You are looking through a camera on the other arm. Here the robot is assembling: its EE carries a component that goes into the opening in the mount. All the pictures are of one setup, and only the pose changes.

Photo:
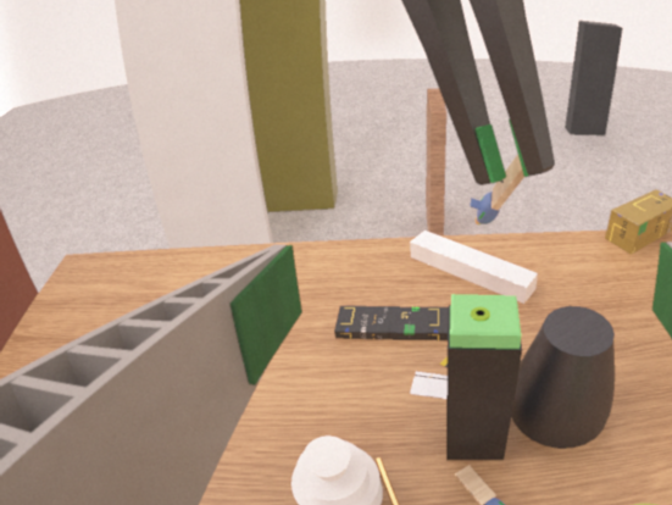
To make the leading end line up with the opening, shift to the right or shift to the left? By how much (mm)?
3.8 mm right
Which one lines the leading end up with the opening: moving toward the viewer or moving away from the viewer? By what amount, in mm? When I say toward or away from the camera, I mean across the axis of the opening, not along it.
0.8 mm away
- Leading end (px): (477, 222)
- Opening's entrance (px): (480, 312)
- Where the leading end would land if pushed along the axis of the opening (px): (472, 313)

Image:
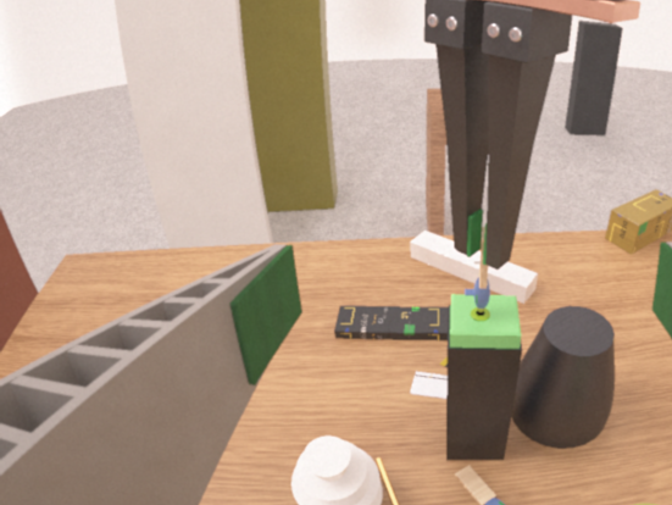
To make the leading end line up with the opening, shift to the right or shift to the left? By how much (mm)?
0.0 mm
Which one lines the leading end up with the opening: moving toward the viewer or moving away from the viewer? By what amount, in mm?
0.0 mm
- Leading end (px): (480, 310)
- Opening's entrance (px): (480, 312)
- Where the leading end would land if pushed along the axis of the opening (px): (480, 312)

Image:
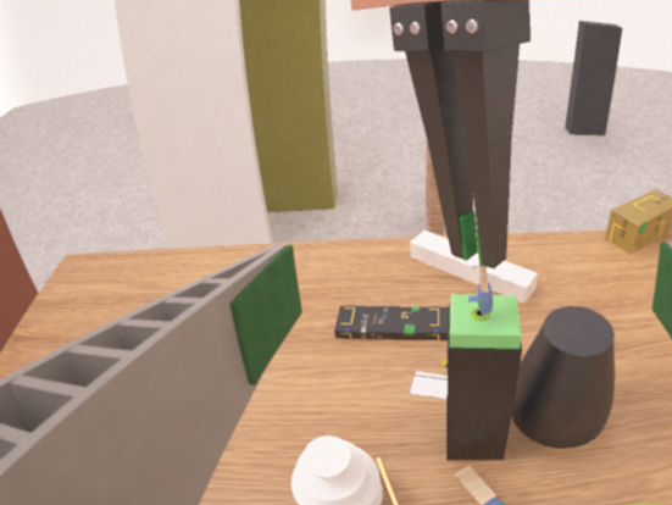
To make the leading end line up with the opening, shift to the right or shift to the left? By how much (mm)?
3.1 mm left
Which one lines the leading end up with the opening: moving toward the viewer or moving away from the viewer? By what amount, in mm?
3.2 mm away
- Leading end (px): (486, 317)
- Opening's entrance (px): (480, 312)
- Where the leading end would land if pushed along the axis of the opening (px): (486, 318)

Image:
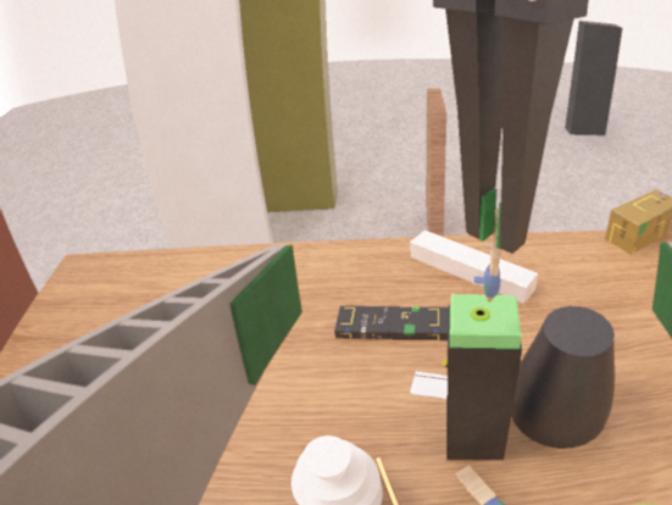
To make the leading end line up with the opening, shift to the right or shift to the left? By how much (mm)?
3.6 mm left
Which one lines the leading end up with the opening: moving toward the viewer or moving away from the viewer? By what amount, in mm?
8.6 mm away
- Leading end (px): (489, 301)
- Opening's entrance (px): (480, 312)
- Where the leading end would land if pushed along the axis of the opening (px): (487, 325)
